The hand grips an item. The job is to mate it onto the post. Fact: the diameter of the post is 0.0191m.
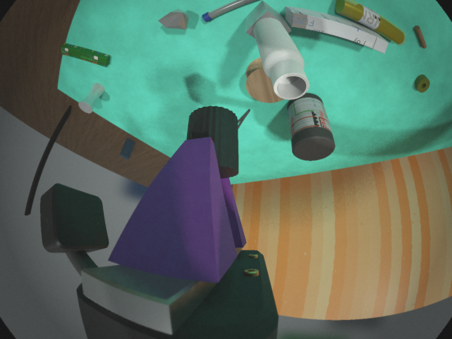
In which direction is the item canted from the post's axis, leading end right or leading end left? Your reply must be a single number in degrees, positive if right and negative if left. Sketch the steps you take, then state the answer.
Leading end at [213, 120]
10 mm back along its center line: [212, 136]
If it were straight, that would be at [212, 135]
The difference has a component of 0.2 px left
At about 1.89 px/mm, that's 0.2 / 1.89 = 0.1 mm
Its back end leans asin(0.1 / 10) = 1° that way, so its leading end points right
Final answer: +1
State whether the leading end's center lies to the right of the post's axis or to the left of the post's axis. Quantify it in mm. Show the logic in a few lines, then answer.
Leading end at [213, 120], post at [291, 87]
Gap along the axis ≈ 9.3 mm
Pushed straight on, it lands at [214, 107]
Its miss has a component of 80.7 px left
Scale that way ≈ 1.89 px/mm
Offset = 80.7 / 1.89 = 42.7 mm
Final answer: 42.7 mm left
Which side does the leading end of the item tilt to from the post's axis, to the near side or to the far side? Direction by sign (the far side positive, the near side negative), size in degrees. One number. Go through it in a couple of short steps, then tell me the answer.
Leading end at [213, 120]
10 mm back along its center line: [212, 136]
If it were straight, that would be at [212, 135]
The difference has a component of 0.9 px to the far side
At about 1.11 px/mm, that's 0.9 / 1.11 = 0.8 mm
Its back end leans asin(0.8 / 10) = 5° that way, so its leading end points to the near side
Final answer: -5
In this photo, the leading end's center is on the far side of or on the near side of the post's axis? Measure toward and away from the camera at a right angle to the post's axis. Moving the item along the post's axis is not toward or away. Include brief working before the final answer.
Leading end at [213, 120], post at [291, 87]
Gap along the axis ≈ 9.3 mm
Pushed straight on, it lands at [214, 107]
Its miss has a component of 13.8 px to the far side
Scale that way ≈ 1.29 px/mm
Offset = 13.8 / 1.29 = 10.7 mm
Final answer: far side
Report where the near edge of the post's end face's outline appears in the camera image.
[293, 73]
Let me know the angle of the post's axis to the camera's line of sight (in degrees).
45
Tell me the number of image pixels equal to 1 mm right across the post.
1.9
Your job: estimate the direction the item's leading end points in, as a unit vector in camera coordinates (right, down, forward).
[0.01, -0.97, 0.26]
